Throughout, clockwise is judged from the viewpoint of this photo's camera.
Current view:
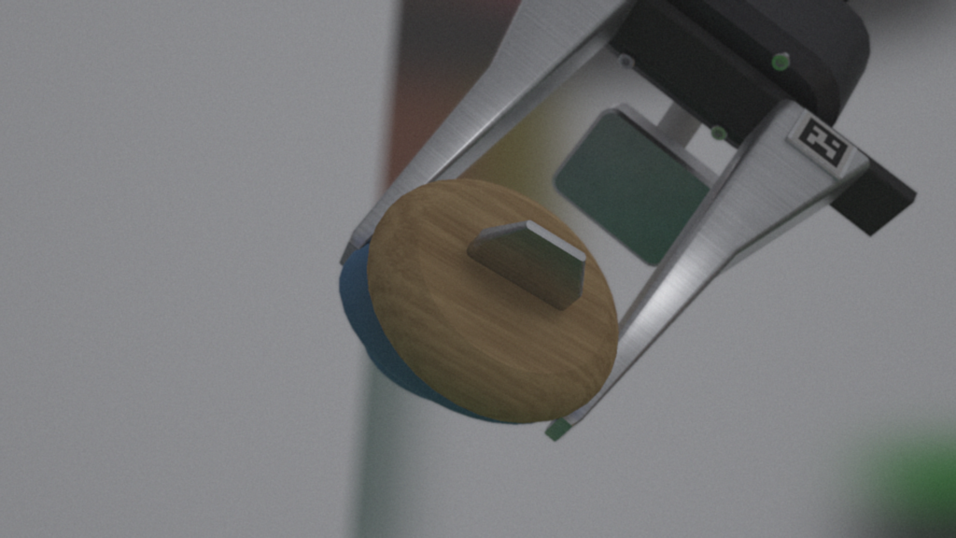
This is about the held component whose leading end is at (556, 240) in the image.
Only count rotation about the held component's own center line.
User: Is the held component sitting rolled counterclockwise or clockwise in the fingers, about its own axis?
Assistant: counterclockwise
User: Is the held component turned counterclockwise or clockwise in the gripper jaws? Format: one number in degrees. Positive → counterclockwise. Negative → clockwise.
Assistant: 18
